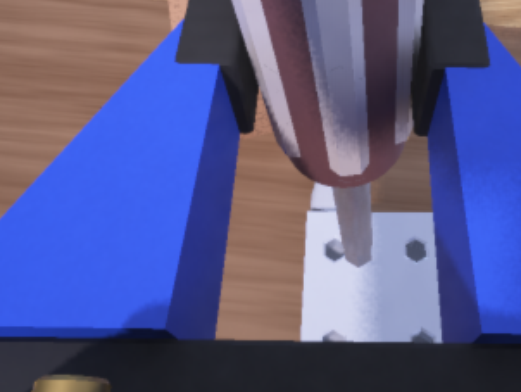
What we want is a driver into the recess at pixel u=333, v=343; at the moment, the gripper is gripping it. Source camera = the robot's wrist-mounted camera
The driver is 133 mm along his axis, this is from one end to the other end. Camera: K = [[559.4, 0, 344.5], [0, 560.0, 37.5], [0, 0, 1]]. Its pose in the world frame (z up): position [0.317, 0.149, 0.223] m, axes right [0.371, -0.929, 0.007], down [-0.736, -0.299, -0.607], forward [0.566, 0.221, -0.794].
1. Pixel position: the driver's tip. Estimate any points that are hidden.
(358, 253)

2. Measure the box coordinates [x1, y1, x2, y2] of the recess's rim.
[322, 330, 343, 356]

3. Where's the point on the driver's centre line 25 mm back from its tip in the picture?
(354, 218)

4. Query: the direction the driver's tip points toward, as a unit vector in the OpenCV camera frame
[0.06, 0.62, 0.78]

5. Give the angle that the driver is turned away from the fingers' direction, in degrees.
91.4

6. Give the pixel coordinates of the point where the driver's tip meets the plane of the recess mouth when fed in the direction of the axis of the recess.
(354, 301)

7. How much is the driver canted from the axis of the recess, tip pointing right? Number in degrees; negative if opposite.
3.6

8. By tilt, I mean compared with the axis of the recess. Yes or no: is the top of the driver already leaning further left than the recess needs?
yes

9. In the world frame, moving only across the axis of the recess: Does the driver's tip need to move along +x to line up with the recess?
No

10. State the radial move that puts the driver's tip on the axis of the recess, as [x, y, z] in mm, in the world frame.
[-14.8, 2.0, 0.0]

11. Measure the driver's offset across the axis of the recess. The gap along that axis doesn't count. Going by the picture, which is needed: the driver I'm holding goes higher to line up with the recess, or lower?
lower

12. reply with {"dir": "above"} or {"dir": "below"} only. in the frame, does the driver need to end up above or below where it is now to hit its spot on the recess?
{"dir": "below"}

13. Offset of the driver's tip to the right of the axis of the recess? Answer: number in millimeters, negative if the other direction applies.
7.3

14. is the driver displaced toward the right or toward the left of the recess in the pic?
toward the right

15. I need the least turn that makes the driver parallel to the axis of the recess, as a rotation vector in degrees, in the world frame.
[4, 0, 0]

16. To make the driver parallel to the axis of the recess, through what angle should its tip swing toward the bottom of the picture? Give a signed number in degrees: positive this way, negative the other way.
-1.3

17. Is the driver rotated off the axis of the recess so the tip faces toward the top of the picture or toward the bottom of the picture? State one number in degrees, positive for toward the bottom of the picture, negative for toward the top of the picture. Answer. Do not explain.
1.3
